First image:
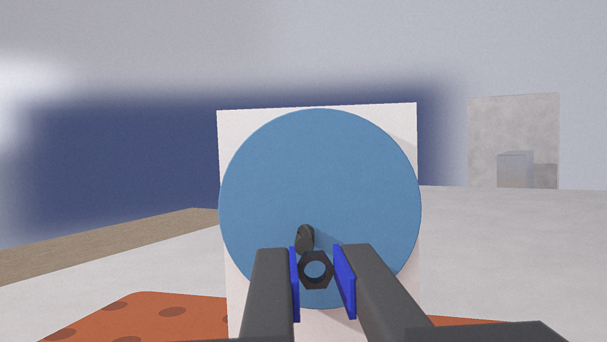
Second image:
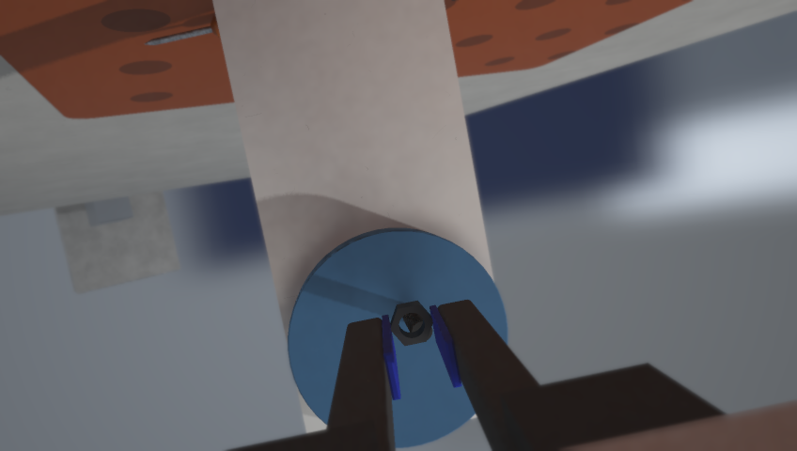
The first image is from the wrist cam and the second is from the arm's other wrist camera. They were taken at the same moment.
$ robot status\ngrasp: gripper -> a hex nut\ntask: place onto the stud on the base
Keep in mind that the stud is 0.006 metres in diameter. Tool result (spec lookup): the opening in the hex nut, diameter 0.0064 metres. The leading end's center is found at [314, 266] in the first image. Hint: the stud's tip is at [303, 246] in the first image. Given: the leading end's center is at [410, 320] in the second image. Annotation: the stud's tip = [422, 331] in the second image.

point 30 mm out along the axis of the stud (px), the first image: [299, 278]
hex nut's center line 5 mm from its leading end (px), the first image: [315, 272]
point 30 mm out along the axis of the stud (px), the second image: [446, 368]
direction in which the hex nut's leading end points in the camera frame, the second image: [-0.05, -0.08, 1.00]
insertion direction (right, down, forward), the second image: [-0.13, -0.07, 0.99]
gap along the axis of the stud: 4.3 mm
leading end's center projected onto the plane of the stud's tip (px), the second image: [408, 316]
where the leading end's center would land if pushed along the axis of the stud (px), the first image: [314, 262]
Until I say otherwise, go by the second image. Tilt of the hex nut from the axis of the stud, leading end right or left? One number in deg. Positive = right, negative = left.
5
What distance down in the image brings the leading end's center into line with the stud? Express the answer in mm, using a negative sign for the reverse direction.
4.3
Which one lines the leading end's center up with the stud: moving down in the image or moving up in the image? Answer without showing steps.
down
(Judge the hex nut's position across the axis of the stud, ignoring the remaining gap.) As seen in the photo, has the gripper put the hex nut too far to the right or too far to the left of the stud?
It has put it too far to the left.
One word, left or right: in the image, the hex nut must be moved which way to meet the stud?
right
